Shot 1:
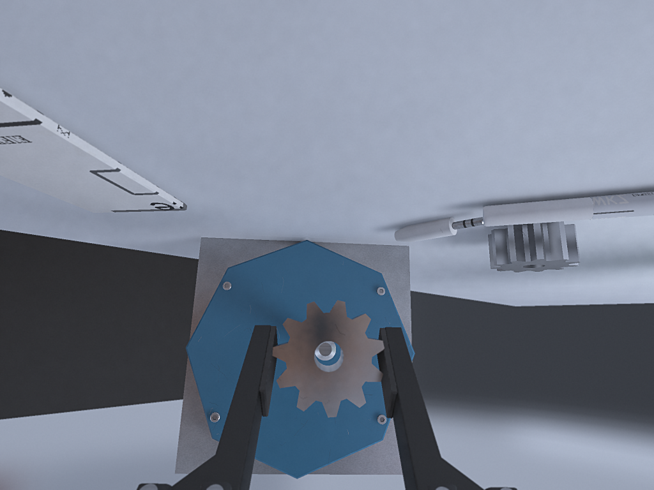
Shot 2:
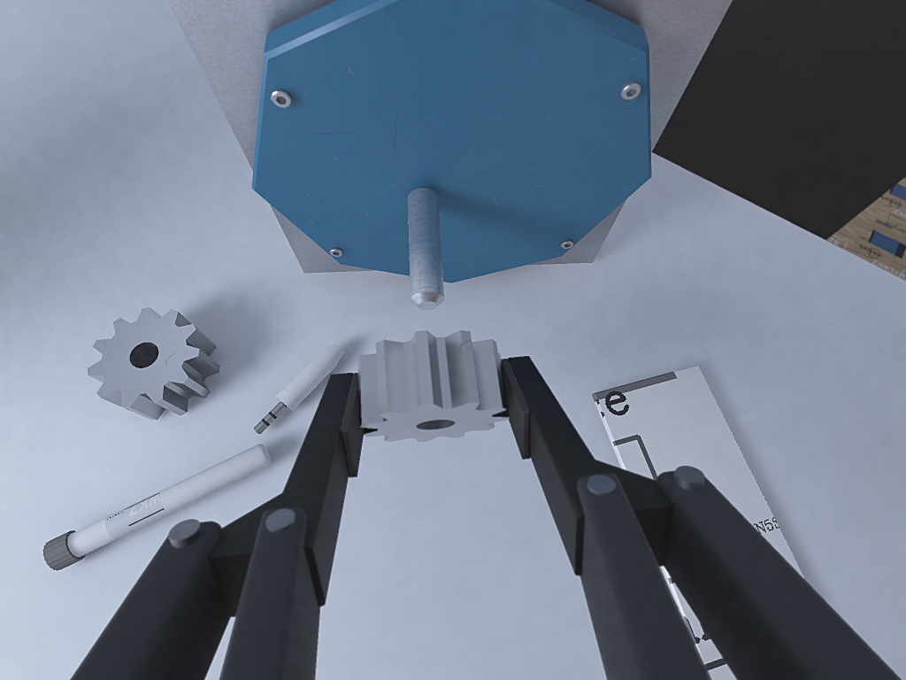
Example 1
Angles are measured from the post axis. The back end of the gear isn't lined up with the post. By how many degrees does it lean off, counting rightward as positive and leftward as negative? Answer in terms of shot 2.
+3°
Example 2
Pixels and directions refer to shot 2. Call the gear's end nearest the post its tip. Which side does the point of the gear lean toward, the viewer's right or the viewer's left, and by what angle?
The viewer's left, 3°
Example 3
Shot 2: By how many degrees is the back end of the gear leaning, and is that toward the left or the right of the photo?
3°, toward the right.
